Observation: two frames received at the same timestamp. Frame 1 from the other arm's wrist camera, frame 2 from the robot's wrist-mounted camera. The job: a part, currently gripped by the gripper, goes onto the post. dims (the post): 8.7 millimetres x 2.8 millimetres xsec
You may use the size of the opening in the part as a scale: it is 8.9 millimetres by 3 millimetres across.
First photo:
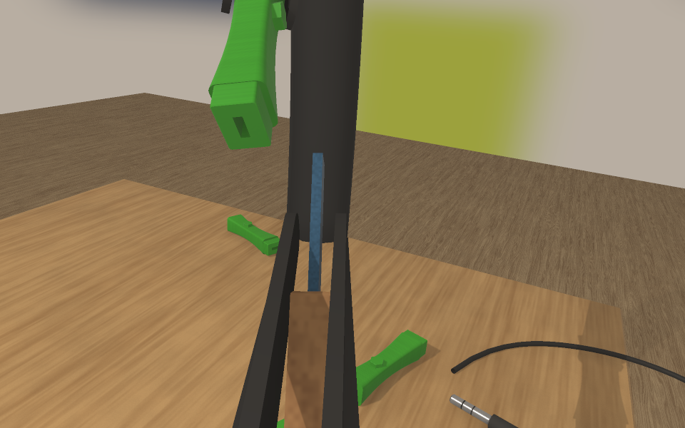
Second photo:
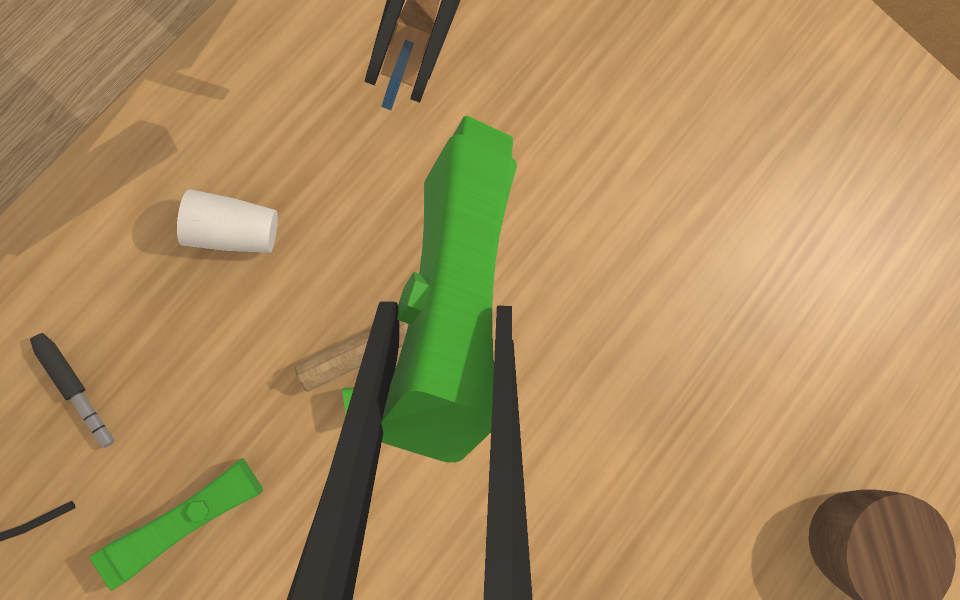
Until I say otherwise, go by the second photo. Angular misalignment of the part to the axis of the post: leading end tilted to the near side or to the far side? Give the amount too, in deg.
near side, 17°
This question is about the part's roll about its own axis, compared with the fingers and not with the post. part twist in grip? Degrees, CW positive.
+26°
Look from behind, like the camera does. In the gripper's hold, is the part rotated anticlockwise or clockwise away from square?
It's rotated clockwise by 26 degrees.
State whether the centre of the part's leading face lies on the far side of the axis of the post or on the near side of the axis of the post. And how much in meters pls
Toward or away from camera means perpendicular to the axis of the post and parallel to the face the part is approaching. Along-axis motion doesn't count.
far side, 0.0073 m
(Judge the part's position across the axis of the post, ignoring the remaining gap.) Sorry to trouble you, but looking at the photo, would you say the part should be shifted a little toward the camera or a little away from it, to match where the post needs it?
toward
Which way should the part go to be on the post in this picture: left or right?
left
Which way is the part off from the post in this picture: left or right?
right
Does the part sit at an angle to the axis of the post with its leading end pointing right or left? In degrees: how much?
right, 1°
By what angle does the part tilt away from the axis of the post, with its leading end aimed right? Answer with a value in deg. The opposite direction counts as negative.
1
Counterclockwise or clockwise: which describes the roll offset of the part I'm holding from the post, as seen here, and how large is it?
Clockwise, 6°.
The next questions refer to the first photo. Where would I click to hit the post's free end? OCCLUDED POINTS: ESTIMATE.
(318, 158)
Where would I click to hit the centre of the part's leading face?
(241, 127)
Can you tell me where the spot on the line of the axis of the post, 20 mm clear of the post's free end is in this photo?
(320, 96)
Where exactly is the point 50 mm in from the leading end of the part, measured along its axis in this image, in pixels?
(256, 22)
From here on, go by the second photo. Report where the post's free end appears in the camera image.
(391, 93)
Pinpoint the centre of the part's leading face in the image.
(472, 153)
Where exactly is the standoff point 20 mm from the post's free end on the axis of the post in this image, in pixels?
(382, 118)
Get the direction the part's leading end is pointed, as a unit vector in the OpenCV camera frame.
[0.08, -0.75, 0.66]
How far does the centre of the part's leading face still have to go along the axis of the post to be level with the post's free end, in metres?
0.0114 m
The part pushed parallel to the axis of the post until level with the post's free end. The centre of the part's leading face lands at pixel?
(473, 138)
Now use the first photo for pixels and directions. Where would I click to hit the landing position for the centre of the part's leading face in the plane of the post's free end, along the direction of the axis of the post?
(238, 163)
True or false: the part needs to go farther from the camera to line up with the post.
False
